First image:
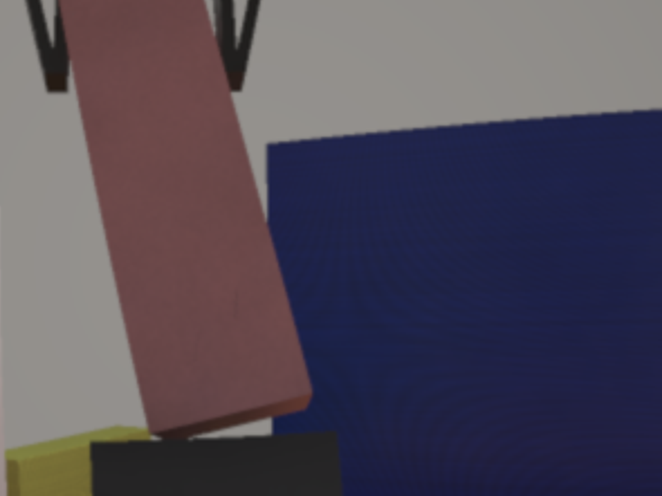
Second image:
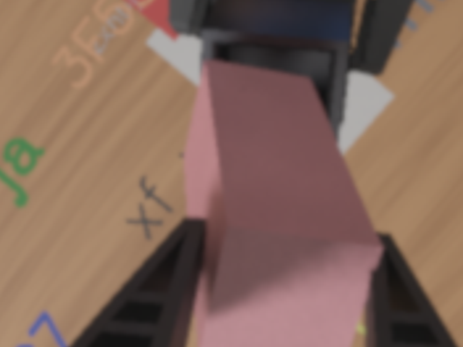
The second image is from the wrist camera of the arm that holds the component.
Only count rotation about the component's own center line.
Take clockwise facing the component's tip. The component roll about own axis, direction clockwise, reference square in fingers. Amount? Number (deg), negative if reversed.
-10
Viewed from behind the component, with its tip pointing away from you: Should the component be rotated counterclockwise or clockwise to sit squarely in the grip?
counterclockwise
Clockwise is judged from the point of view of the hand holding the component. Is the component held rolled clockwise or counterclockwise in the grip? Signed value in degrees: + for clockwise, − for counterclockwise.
10
